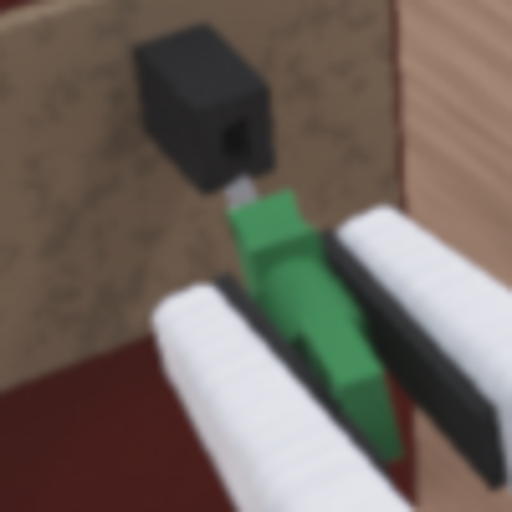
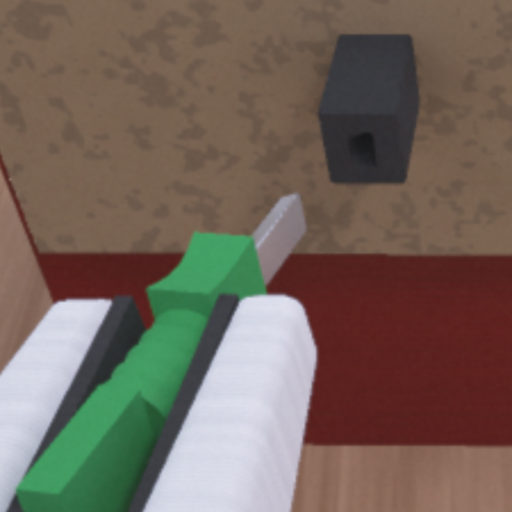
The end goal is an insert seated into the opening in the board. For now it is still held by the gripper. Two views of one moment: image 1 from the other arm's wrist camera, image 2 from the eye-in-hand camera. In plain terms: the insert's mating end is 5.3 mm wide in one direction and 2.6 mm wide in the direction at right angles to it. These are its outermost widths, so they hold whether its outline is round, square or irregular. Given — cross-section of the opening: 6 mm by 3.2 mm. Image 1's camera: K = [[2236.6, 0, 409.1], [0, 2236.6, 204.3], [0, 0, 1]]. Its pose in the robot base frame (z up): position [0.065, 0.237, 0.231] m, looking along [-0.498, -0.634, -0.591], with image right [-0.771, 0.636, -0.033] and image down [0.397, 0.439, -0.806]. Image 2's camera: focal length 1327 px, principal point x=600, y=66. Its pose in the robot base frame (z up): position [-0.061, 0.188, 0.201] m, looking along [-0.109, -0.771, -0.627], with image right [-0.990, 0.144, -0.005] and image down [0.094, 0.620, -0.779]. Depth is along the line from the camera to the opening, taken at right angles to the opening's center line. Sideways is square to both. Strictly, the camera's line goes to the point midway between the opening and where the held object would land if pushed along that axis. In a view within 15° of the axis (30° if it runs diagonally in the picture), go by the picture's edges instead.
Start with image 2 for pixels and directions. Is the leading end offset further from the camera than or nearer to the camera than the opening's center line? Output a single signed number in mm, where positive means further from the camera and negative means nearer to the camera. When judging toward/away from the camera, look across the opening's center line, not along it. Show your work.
Image 2: leading end at x=293, y=210, opening at x=362, y=149
Image 1: leading end at x=240, y=199, opening at x=236, y=141
Let g be the gap along the axis, d the offset away from image 2's camera, and s the offset to the right in image 2
s ≈ -6.3 mm
In image 2 it looks 8.6 mm out along the axis: 0.69 g + 0.72 d + 0.02 s = 8.6
In image 1 it looks -4.0 mm across the axis (right is positive): -0.74 d + 0.67 s = -4.0
Solving: g = 13.0 mm, d = -0.3 mm
So: -0.3
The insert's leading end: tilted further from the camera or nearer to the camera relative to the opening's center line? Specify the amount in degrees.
Further, 6°
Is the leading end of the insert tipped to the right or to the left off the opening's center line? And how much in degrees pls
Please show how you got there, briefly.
Leading end at x=293, y=210
30 mm back along its center line: x=163, y=382
If it were straight, that would be at x=235, y=426
The difference has a component of 79.7 px to the left
At about 10.4 px/mm, that's 79.7 / 10.4 = 7.7 mm
Its tail end leans asin(7.7 / 30) = 15° that way, so its leading end points to the right
So: Right, 15°
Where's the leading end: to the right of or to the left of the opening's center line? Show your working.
Leading end at x=293, y=210, opening at x=362, y=149
Gap along the axis ≈ 12.9 mm
Pushed straight in, it lands at x=313, y=137
Its miss has a component of 50.7 px to the left
Scale that way ≈ 8.11 px/mm
Offset = 50.7 / 8.11 = 6.3 mm
So: Left
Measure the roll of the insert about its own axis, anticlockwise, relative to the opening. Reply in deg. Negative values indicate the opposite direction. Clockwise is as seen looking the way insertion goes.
+6
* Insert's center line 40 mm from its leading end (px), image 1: x=342, y=374
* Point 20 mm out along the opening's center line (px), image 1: x=321, y=230
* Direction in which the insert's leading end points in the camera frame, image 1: [-0.30, -0.40, 0.87]
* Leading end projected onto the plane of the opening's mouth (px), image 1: x=187, y=142
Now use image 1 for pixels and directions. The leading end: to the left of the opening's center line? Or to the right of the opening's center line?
Left
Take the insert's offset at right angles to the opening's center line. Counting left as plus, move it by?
-4.1 mm
